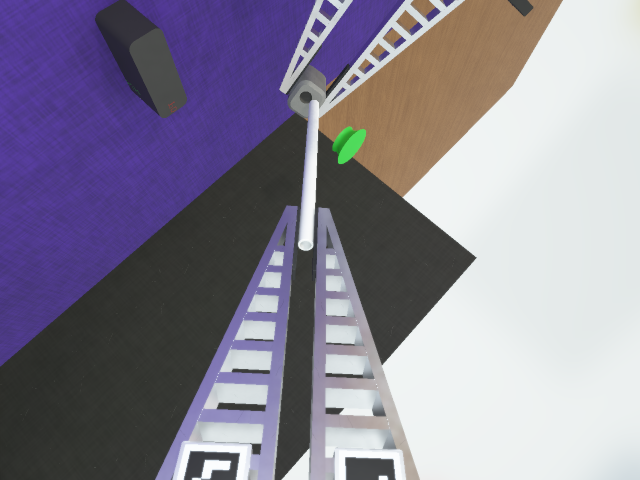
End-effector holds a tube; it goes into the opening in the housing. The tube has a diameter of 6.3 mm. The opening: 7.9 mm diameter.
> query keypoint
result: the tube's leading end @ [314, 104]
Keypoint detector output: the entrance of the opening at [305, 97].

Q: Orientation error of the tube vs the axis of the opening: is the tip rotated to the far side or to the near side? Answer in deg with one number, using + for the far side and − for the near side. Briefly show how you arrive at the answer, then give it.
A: Tip at [314, 104]
50 mm back along its center line: [311, 144]
If it were straight, that would be at [311, 144]
The difference has a component of 0.0 px to the near side
At about 1.66 px/mm, that's 0.0 / 1.66 = 0.0 mm
Its tail end leans asin(0.0 / 50) = 0° that way
Answer: 0
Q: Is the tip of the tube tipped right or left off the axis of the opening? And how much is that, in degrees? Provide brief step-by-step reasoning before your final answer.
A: Tip at [314, 104]
50 mm back along its center line: [311, 144]
If it were straight, that would be at [311, 144]
The difference has a component of 0.0 px left
At about 1.85 px/mm, that's 0.0 / 1.85 = 0.0 mm
Its tail end leans asin(0.0 / 50) = 0° that way
Answer: 0°
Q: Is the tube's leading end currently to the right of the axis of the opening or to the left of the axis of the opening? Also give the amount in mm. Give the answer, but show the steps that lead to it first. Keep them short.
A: Tip at [314, 104], opening at [305, 97]
Gap along the axis ≈ 2.3 mm
Pushed straight in, it lands at [314, 103]
Its miss has a component of 8.8 px right
Scale that way ≈ 1.6 px/mm
Offset = 8.8 / 1.6 = 5.5 mm
Answer: 5.5 mm right
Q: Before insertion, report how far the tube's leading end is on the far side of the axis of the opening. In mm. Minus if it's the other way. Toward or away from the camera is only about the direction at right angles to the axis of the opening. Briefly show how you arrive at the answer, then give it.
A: Tip at [314, 104], opening at [305, 97]
Gap along the axis ≈ 2.3 mm
Pushed straight in, it lands at [314, 103]
Its miss has a component of 4.7 px to the far side
Scale that way ≈ 1.54 px/mm
Offset = 4.7 / 1.54 = 3.1 mm
Answer: 3.1
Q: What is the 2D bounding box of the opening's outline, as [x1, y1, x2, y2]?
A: [299, 91, 312, 103]
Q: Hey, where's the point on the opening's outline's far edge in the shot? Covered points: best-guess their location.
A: [305, 103]
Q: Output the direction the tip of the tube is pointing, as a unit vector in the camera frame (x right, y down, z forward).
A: [0.01, -0.68, 0.73]
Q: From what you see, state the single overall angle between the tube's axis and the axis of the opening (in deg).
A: 0
